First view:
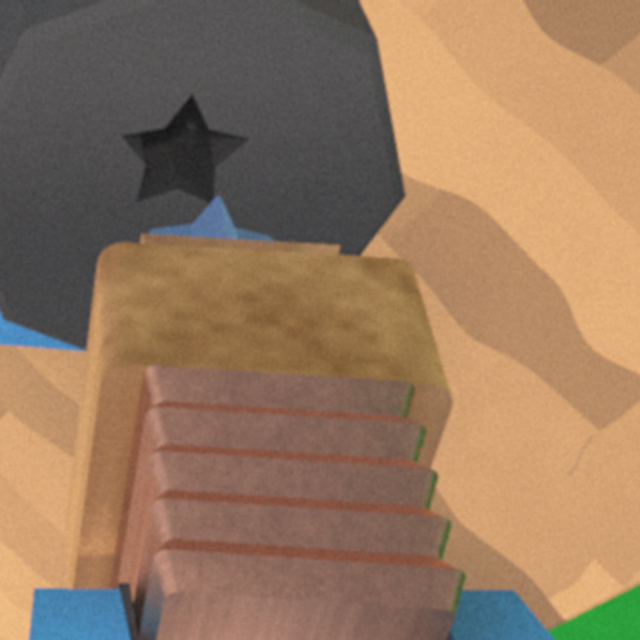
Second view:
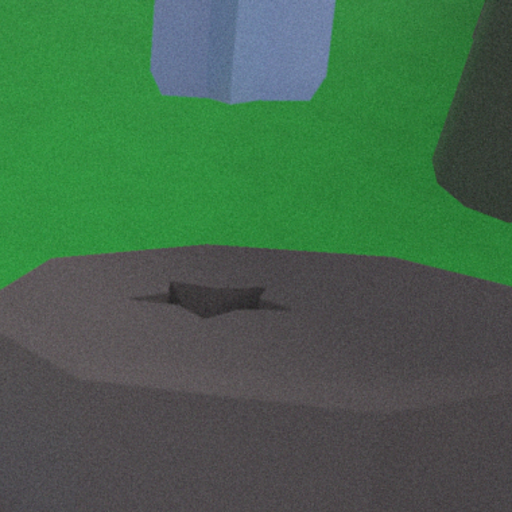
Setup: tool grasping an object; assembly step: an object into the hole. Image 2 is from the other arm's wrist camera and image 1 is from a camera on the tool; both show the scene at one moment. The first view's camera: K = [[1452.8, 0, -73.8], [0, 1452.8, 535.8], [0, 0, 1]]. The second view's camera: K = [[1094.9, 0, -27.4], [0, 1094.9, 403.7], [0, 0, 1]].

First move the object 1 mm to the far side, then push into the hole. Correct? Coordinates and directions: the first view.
No. That move goes the wrong way. Tilt the object's back end 3° right, pivoting on its tip. Move the object 1 mm to the near side. Then guide it straight in.
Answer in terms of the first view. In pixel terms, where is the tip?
(207,248)
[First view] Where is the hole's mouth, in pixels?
(182,155)
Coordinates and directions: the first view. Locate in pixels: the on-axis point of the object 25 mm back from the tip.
(224,389)
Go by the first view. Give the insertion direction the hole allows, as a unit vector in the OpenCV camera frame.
[0.01, -0.70, 0.72]
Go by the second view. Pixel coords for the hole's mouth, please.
(212,298)
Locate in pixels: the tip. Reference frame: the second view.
(236,95)
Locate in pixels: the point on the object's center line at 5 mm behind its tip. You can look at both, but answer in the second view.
(241,35)
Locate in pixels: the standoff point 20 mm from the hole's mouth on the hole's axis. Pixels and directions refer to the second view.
(228,73)
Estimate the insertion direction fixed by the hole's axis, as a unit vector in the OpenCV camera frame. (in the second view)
[0.00, 0.95, 0.33]
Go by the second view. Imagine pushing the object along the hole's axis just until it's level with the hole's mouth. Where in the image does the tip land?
(220,296)
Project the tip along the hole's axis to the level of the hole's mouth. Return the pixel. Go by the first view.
(188,163)
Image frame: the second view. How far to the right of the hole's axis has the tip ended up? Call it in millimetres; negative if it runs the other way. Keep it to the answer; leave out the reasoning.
+1
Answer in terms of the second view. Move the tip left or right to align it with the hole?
Left
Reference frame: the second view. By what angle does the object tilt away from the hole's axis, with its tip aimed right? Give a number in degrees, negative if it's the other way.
-1
